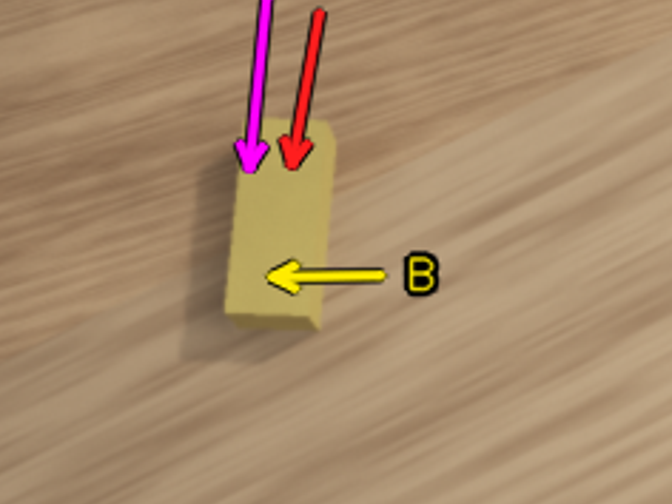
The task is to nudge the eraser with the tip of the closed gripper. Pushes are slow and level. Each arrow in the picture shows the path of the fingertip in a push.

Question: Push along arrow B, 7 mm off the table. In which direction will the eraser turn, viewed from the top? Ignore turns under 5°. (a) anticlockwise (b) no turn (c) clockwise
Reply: c
